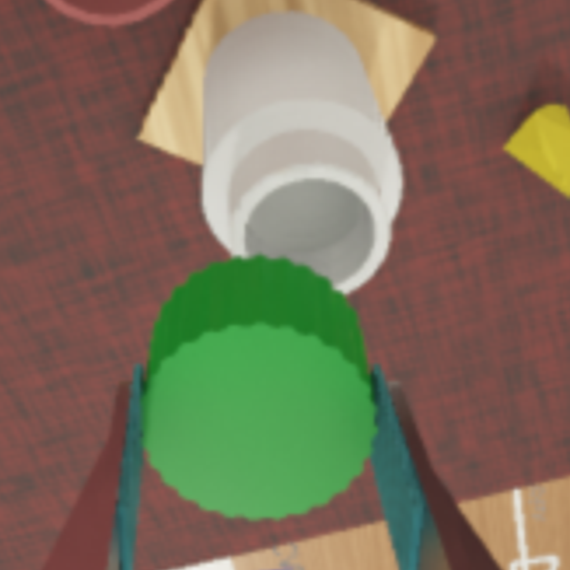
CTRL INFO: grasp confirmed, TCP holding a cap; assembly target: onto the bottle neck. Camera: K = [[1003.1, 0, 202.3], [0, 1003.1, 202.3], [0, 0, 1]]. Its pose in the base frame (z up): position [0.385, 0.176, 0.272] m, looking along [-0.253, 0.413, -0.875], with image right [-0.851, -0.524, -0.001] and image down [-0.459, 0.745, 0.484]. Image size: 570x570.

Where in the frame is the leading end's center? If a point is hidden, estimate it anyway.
[257, 348]

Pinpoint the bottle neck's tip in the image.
[309, 236]

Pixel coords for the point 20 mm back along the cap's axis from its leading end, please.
[257, 410]

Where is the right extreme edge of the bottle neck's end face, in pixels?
[387, 227]

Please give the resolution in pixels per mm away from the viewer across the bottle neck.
4.0

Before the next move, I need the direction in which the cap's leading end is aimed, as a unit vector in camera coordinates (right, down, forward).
[0.05, -0.41, 0.91]

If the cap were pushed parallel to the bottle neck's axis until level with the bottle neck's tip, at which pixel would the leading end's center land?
[250, 267]

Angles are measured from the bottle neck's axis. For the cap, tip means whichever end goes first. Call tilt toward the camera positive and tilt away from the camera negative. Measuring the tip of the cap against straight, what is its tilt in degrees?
-5°

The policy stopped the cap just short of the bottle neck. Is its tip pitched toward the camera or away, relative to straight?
Its tip is pitched away from the camera.

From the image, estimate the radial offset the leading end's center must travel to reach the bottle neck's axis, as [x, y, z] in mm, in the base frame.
[-6.6, -13.1, 0.0]

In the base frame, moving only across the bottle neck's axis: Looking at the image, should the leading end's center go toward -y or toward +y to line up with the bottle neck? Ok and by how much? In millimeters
-y, 13.1 mm

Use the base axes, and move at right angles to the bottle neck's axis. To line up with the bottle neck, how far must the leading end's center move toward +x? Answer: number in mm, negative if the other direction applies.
-6.6

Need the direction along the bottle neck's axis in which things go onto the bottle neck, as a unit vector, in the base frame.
[0.00, 0.00, -1.00]

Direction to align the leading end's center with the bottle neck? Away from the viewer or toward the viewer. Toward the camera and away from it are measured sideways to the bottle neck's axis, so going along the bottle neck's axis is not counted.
toward

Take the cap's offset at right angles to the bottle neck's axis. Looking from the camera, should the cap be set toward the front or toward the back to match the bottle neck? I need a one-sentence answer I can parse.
It should be set toward the front.

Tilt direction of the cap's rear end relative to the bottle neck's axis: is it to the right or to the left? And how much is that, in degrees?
left, 2°
